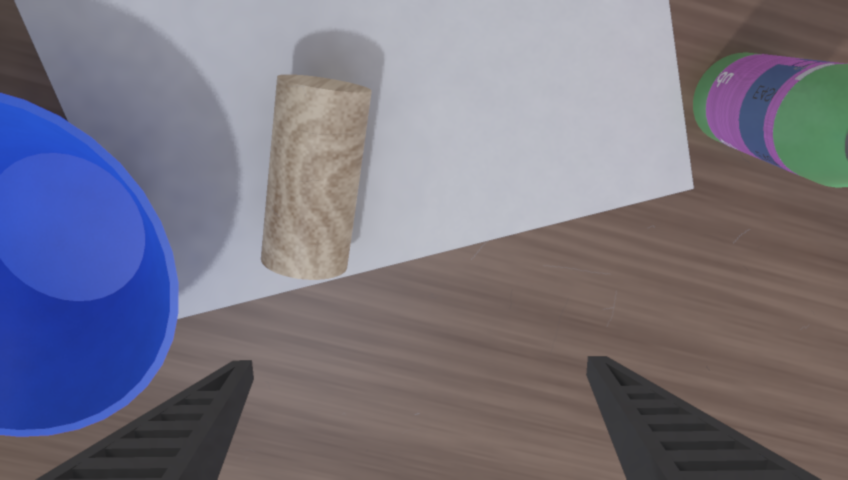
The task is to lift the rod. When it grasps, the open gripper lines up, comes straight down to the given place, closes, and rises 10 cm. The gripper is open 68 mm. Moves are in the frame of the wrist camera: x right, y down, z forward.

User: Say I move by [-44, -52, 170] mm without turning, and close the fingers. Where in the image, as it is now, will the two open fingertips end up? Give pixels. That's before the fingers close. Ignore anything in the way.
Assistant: [255, 185] and [401, 184]

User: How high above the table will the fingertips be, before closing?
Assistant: 20 mm

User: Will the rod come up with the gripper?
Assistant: Yes.
